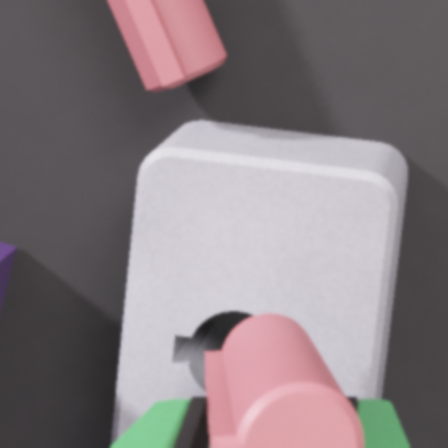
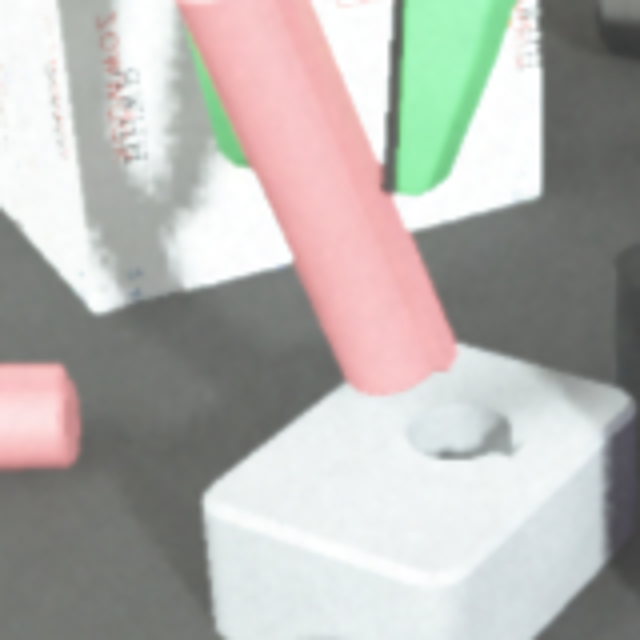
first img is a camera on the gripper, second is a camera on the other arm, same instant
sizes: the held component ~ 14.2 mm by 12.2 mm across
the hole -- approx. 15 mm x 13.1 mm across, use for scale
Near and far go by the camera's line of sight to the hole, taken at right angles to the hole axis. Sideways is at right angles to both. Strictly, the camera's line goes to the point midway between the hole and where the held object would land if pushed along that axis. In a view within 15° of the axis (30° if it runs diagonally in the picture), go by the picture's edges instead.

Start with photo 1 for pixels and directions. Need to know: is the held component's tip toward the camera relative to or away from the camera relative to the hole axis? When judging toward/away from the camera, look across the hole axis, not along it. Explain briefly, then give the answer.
Photo 1: tip at (267, 359), hole at (234, 356)
Photo 2: tip at (397, 367), hole at (458, 431)
Let g be the gap along the axis, d the offset away from photo 1's camera, and s the offset to the right in photo 1
s ≈ 4.2 mm
In photo 1 it looks -1.6 mm out along the axis: 0.4 g + 0.92 d - 0.02 s = -1.6
In photo 2 it looks 7.9 mm out along the axis: 0.85 g + 0.31 d + 0.42 s = 7.9
Solving: g = 9.3 mm, d = -5.7 mm
=> Toward
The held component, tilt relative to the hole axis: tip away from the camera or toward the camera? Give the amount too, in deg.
Away, 17°
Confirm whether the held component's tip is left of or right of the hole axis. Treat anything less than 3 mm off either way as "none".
Right
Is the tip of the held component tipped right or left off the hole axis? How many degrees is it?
Left, 6°
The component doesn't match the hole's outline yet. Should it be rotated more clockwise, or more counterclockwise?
It should be rotated more clockwise.
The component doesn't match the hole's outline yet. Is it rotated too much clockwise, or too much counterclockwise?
It's rotated too much counterclockwise.
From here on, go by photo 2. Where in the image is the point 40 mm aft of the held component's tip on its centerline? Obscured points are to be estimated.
(274, 83)
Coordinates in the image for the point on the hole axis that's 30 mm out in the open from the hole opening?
(451, 208)
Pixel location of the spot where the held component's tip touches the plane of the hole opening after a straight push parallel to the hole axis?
(401, 434)
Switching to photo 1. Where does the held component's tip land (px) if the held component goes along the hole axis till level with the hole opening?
(279, 334)
